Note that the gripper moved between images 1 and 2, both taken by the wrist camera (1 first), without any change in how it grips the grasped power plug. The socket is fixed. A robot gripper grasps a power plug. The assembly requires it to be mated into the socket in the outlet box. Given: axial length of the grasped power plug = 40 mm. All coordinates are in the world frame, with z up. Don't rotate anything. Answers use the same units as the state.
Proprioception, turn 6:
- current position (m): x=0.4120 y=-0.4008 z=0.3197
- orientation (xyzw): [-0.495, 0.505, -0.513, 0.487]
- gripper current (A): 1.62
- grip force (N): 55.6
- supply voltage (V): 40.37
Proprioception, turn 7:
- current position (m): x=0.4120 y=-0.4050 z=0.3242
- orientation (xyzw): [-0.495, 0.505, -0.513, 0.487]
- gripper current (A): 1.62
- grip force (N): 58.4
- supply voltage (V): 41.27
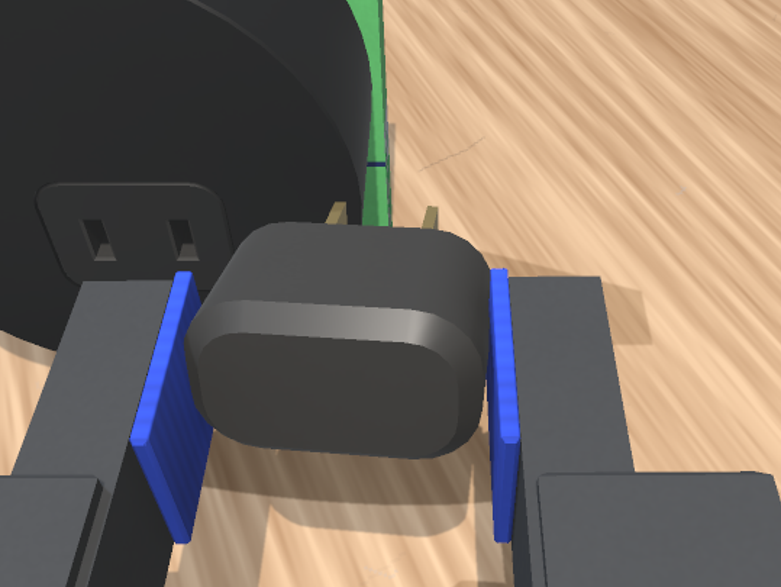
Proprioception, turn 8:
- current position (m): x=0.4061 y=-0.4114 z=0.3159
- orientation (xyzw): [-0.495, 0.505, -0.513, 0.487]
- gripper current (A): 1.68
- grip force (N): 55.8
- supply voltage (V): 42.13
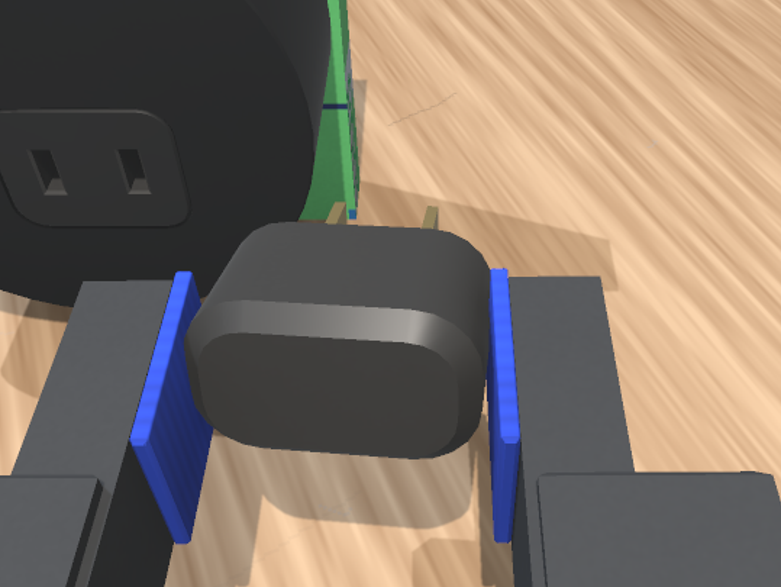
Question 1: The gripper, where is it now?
x=0.4061 y=-0.4114 z=0.3159
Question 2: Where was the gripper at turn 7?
x=0.4120 y=-0.4050 z=0.3242
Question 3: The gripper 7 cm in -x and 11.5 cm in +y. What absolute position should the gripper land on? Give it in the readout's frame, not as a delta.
x=0.3361 y=-0.2964 z=0.3159
